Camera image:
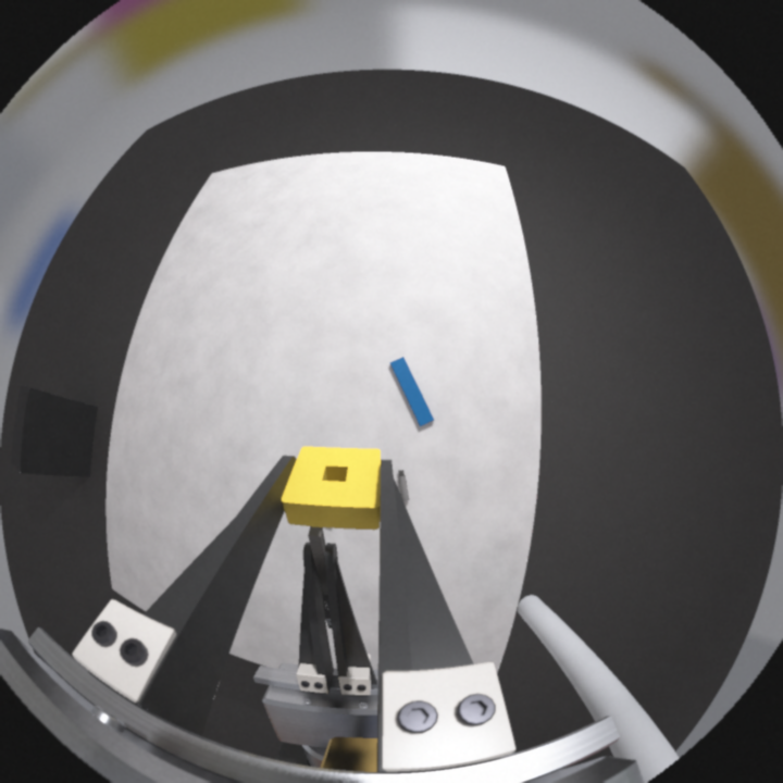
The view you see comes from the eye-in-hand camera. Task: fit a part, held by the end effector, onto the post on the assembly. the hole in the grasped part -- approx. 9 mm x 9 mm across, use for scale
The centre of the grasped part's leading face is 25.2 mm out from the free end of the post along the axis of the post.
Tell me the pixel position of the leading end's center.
(337, 496)

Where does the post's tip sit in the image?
(315, 531)

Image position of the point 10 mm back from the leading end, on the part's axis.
(335, 478)

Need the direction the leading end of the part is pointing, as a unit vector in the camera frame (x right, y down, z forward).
[-0.02, 0.91, 0.42]

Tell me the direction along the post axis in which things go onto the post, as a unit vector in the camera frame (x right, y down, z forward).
[-0.02, 0.91, 0.42]

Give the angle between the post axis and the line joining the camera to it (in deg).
39.4°

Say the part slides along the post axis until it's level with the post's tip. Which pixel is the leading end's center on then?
(341, 533)

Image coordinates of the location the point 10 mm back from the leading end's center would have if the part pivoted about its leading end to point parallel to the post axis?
(335, 478)

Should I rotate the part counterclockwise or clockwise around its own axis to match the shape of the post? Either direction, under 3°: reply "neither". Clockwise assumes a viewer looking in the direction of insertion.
neither

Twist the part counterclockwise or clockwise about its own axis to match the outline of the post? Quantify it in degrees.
clockwise, 0.7°

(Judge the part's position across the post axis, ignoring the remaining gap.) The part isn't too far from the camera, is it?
No, it isn't.

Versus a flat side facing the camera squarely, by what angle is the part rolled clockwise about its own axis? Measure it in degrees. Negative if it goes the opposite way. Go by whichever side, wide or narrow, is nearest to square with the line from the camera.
11.0

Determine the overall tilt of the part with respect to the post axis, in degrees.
0.0°
